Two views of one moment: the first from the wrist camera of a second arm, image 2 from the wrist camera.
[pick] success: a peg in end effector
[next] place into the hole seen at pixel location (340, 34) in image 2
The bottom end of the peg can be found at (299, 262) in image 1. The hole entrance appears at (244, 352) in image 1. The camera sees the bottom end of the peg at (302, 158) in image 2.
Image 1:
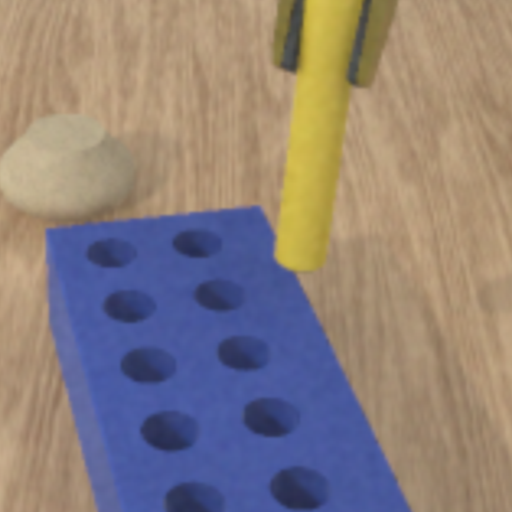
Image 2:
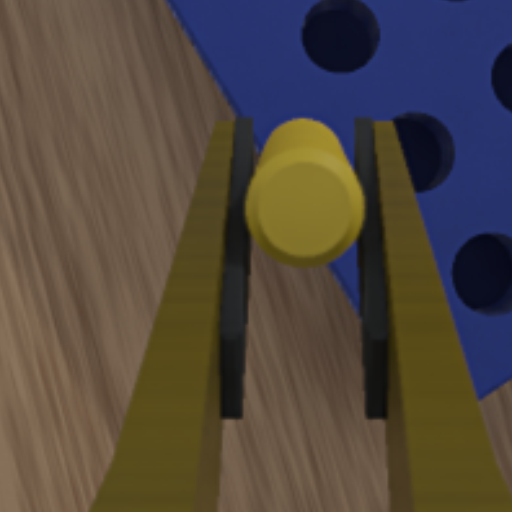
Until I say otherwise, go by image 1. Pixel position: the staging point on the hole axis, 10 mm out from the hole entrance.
(247, 314)
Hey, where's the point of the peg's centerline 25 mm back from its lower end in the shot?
(314, 157)
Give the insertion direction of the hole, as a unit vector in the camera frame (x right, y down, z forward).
[0.02, 0.77, 0.63]
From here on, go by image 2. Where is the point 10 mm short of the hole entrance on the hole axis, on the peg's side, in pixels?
(344, 26)
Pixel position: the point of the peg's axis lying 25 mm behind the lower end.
(303, 171)
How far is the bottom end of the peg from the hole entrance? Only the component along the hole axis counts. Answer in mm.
12.4 mm
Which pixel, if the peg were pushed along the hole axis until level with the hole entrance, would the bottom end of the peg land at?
(300, 161)
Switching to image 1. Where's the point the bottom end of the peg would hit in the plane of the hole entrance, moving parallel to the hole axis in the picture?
(295, 308)
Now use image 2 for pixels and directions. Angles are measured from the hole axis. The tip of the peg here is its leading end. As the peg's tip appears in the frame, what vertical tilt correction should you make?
Tip tilted down
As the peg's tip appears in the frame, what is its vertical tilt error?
Tip tilted up
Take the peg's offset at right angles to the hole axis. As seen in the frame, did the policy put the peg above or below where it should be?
Below
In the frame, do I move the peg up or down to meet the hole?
up
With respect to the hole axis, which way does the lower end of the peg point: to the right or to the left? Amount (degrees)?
1° right
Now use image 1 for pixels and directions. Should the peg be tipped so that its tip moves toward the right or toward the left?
Its tip should move toward the right.
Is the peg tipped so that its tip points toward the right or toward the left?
Its tip points toward the left.
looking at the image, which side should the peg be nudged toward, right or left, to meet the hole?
left
